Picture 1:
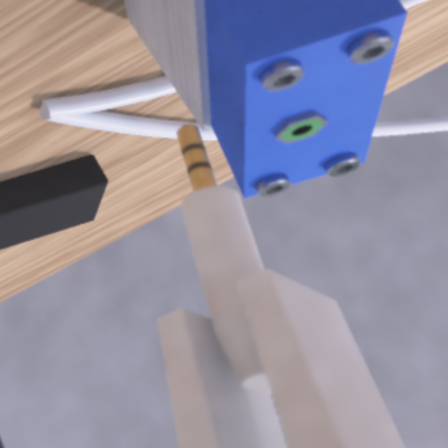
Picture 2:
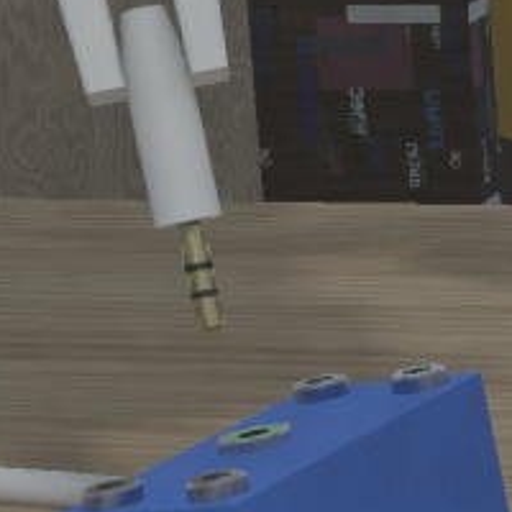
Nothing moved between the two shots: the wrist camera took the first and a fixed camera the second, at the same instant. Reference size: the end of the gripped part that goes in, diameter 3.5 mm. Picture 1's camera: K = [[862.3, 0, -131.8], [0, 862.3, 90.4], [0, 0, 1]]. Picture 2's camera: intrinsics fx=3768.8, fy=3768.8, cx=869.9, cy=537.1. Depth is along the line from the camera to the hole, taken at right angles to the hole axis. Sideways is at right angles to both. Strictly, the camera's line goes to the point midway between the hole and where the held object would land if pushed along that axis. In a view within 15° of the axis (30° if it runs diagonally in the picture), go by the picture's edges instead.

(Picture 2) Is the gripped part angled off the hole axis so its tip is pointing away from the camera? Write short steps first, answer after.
If it were straight, the gripped part would be seen about 81° from end-on
It's seen about 93° from end-on
Its rear end leans 93 - 81 = 12° away from the camera, so its tip points toward the camera
So: no
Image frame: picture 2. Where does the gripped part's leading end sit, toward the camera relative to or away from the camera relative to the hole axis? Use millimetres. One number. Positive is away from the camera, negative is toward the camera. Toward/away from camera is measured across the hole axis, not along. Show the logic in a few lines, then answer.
Picture 2: tip at (212, 331), hole at (253, 433)
Picture 1: tip at (186, 129), hole at (301, 130)
Let g be the gap along the axis, d the offset away from picture 2's camera, and s the offset to the right in picture 2
s ≈ -2.1 mm
In picture 2 it looks 13.8 mm out along the axis: 0.98 g + 0.18 d = 13.8
In picture 1 it looks -6.9 mm out along the axis: 0.92 g - 0.36 d - 0.13 s = -6.9
Solving: g = 7.1 mm, d = 38.1 mm
So: 38.1
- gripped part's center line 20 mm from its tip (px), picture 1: (220, 237)
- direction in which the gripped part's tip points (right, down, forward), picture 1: [0.00, -0.75, 0.66]
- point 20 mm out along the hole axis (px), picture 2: (216, 268)
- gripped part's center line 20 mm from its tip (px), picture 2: (178, 176)
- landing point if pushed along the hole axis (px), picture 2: (224, 384)
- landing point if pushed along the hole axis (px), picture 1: (171, 92)
